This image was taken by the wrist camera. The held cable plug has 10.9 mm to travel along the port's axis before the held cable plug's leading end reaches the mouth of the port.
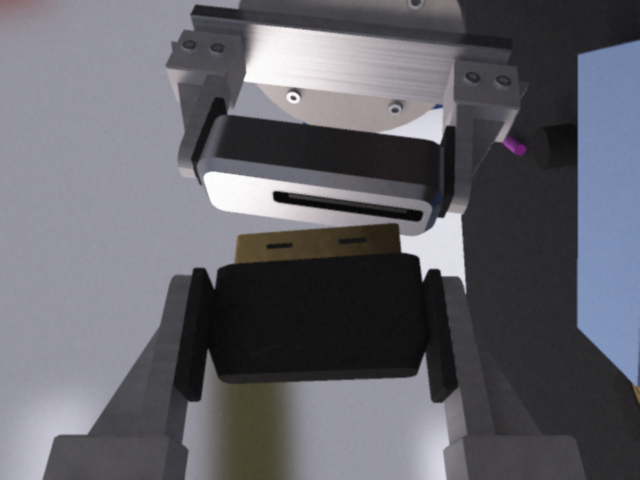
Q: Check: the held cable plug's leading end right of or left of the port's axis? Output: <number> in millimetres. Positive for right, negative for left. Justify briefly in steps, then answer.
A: Leading end at (317, 233), port at (346, 206)
Gap along the axis ≈ 10.9 mm
Pushed straight in, it lands at (325, 193)
Its miss has a component of 23.6 px left
Scale that way ≈ 4.37 px/mm
Offset = 23.6 / 4.37 = 5.4 mm
So: -5.4
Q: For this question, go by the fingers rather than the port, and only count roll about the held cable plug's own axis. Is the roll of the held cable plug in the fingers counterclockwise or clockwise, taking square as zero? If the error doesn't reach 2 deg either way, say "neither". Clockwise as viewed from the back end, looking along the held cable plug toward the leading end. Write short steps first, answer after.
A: Across its leading end, its midline runs from (238, 239) to (398, 227)
Square in the fingers, that would run from (236, 232) to (397, 233)
So it's rolled about 8° counterclockwise
So: counterclockwise
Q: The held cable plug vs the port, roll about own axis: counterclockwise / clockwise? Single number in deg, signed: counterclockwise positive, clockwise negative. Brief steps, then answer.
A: Across its leading end, its midline runs from (238, 239) to (398, 227)
Matched to the port, that would run from (236, 232) to (397, 233)
So it's rolled about 8° counterclockwise
So: 8
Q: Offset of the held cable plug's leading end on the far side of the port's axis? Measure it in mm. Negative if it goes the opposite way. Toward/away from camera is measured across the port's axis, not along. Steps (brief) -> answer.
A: Leading end at (317, 233), port at (346, 206)
Gap along the axis ≈ 10.9 mm
Pushed straight in, it lands at (325, 193)
Its miss has a component of 9.2 px toward the camera
Scale that way ≈ 2.61 px/mm
Offset = 9.2 / 2.61 = 3.5 mm
So: -3.5
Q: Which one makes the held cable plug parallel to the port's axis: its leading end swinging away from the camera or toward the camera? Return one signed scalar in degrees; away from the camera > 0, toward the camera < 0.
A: -1
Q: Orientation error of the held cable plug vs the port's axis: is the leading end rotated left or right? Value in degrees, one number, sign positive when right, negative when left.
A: -9
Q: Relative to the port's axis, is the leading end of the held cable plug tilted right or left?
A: left
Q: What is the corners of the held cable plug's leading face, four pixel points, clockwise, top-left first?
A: (236, 233), (398, 221), (398, 232), (241, 244)
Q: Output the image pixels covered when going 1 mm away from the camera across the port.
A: 2.5
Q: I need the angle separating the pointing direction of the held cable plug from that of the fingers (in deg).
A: 0 deg
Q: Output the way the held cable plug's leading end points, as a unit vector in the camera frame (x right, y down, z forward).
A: [0.00, -0.85, 0.52]
